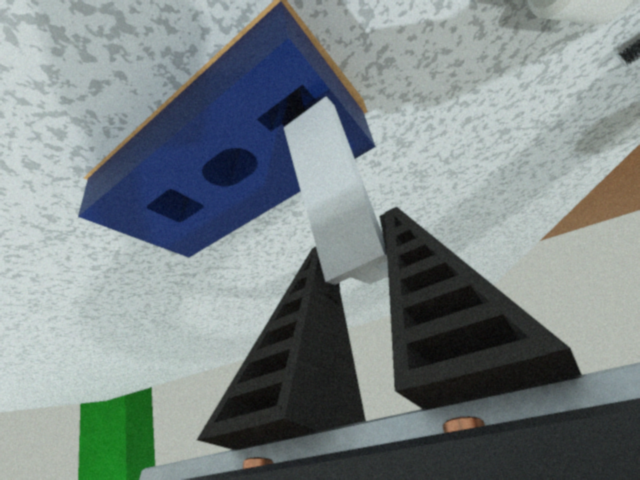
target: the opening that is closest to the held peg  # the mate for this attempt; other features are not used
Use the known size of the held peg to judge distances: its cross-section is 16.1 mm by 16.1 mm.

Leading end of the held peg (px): (318, 126)
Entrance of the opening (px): (297, 120)
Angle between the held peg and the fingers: 21°
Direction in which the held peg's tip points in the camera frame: [-0.24, -0.86, 0.45]
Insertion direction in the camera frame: [-0.16, -0.84, 0.52]
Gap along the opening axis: 3.7 mm
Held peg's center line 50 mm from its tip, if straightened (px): (351, 264)
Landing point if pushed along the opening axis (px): (316, 118)
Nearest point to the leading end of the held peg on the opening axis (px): (298, 128)
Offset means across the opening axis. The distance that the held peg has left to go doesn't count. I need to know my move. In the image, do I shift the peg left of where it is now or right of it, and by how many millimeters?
Left of it, 6.4 mm
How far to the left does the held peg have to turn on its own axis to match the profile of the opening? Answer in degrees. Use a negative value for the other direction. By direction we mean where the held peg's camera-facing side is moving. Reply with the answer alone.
0
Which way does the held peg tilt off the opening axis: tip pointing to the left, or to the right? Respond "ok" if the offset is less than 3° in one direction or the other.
Left
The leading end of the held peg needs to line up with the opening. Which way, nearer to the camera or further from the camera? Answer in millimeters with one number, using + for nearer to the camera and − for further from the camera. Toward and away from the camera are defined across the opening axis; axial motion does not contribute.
1.0
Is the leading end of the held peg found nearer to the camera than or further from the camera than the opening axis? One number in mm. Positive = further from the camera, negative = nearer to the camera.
1.0
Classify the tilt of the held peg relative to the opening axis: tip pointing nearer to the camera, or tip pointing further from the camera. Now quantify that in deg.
Nearer, 5°
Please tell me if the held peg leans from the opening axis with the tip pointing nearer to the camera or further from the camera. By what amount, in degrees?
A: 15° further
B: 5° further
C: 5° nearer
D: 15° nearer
C
